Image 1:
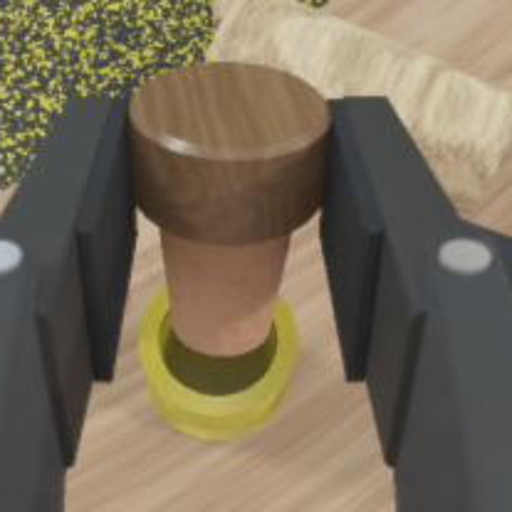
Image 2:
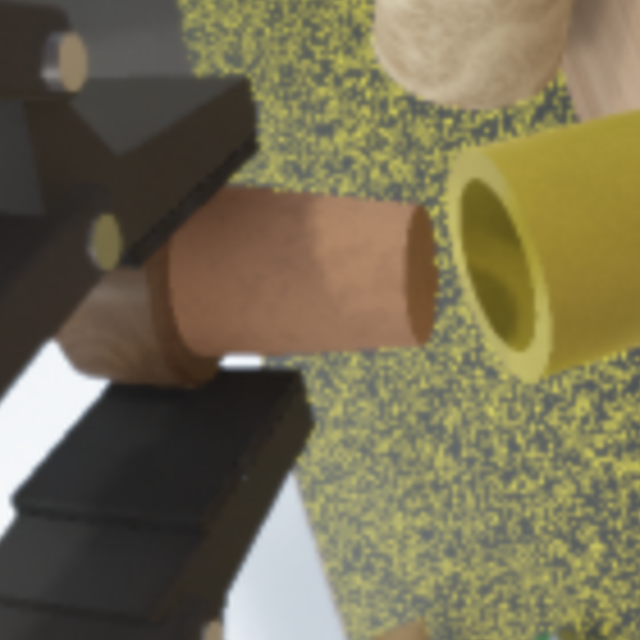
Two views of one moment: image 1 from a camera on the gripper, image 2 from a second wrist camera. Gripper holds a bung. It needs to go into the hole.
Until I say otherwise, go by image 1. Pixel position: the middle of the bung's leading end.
[221, 322]
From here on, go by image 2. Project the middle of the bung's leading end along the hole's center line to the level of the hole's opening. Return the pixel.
[489, 257]
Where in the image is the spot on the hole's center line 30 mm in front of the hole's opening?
[233, 333]
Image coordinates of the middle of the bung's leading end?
[421, 275]
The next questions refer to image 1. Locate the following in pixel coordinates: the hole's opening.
[218, 339]
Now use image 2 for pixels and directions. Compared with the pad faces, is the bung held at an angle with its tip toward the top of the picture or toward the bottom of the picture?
down
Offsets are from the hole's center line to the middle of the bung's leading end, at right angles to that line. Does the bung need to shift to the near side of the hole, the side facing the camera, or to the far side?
near
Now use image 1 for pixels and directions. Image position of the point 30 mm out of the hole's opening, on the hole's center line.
[219, 299]
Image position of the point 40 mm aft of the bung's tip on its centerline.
[230, 102]
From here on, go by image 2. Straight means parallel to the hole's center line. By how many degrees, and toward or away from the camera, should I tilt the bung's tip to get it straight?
31 degrees, away from the camera.
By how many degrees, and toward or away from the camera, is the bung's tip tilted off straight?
31 degrees, toward the camera.
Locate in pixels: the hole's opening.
[495, 265]
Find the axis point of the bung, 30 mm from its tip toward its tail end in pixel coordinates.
[167, 267]
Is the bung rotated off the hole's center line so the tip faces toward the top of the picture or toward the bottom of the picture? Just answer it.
down
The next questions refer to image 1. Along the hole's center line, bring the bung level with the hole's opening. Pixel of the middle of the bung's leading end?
[221, 331]
